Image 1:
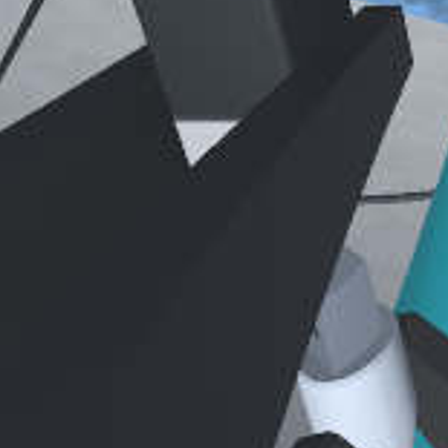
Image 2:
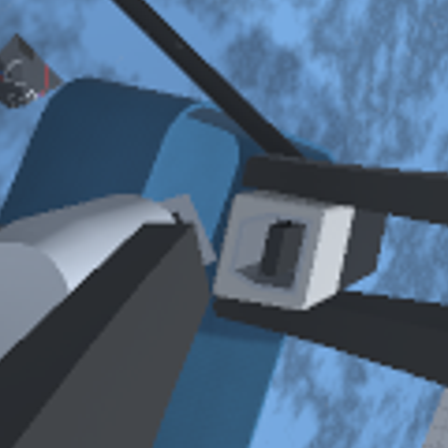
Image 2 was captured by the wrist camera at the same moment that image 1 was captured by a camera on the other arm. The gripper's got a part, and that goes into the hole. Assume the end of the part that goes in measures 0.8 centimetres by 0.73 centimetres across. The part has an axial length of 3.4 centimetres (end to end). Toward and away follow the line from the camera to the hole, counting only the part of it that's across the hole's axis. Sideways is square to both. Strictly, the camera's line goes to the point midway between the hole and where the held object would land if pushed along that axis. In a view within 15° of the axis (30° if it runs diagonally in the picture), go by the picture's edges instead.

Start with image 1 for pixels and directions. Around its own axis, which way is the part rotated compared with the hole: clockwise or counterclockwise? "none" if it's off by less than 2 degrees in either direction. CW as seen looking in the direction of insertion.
counterclockwise
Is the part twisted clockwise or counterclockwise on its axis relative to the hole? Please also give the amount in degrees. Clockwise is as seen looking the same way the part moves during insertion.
counterclockwise, 34.8 degrees
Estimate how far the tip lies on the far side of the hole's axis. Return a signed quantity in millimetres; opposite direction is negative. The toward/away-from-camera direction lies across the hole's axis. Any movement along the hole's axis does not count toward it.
5.0
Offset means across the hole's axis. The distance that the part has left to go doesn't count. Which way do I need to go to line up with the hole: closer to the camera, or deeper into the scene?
Closer to the camera.
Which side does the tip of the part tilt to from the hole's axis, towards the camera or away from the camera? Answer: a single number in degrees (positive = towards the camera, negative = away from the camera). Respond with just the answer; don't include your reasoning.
-5.0
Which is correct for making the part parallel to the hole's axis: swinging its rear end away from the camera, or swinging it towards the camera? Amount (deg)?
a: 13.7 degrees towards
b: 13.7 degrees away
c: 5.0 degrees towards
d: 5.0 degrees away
d
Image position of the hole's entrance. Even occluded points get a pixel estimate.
(298, 170)
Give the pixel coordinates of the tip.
(327, 271)
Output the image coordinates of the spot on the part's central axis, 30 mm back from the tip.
(371, 434)
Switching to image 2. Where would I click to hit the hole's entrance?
(269, 251)
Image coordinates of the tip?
(171, 240)
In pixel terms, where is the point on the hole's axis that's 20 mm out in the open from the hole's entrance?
(206, 271)
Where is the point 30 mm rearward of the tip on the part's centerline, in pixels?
(29, 298)
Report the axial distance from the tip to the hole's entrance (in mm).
21.2 mm
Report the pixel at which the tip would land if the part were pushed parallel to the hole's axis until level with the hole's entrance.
(244, 223)
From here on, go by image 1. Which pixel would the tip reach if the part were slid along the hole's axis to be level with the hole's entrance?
(291, 144)
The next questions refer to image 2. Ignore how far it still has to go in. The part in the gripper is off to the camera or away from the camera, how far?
Away from the camera, 2.4 mm.
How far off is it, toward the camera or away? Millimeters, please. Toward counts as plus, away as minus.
-2.4 mm
